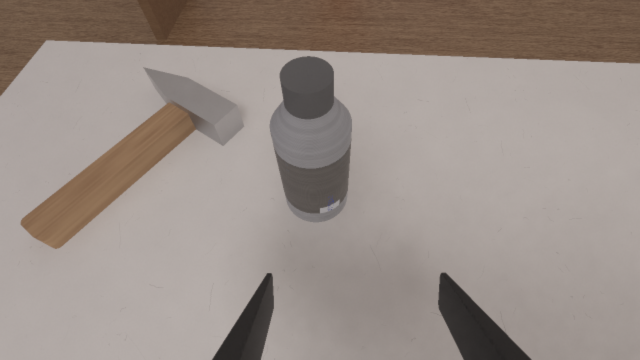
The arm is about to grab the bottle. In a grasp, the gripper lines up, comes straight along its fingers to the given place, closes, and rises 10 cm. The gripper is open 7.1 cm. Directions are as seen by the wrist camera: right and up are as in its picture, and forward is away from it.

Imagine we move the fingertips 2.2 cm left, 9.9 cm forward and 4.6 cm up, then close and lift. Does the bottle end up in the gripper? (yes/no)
yes

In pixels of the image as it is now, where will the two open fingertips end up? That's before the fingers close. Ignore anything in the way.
(261, 182) and (361, 181)

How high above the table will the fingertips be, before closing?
3.4 cm
